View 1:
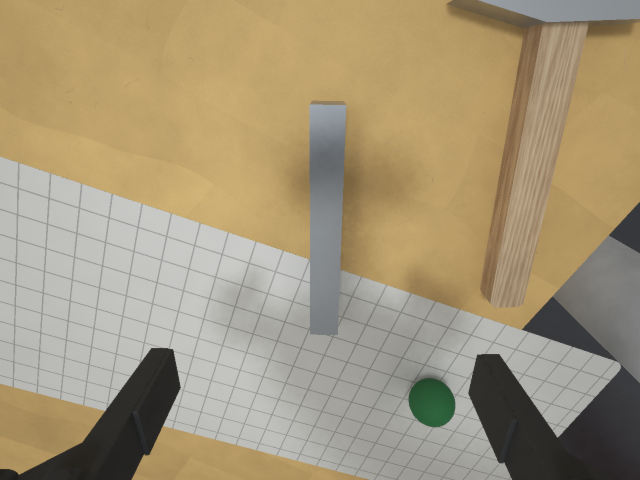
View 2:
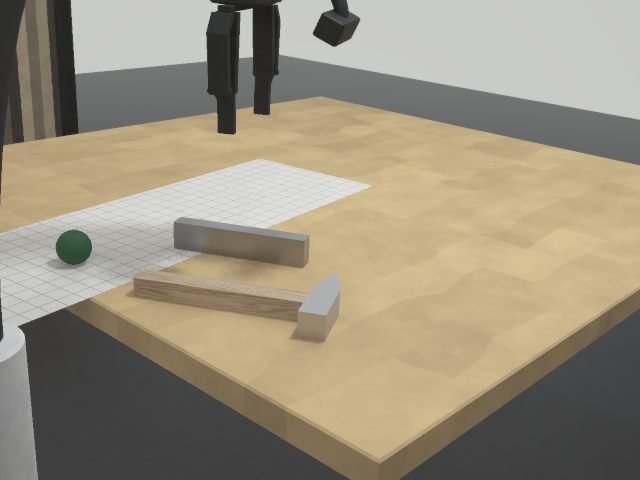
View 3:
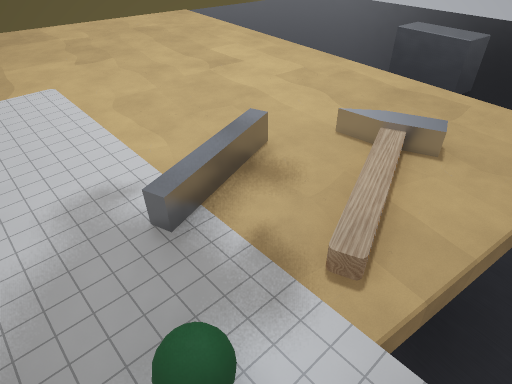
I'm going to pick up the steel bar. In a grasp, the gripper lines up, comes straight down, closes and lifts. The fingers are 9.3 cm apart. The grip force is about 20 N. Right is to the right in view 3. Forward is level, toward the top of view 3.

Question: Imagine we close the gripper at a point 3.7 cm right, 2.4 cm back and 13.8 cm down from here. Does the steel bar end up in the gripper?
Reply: No.
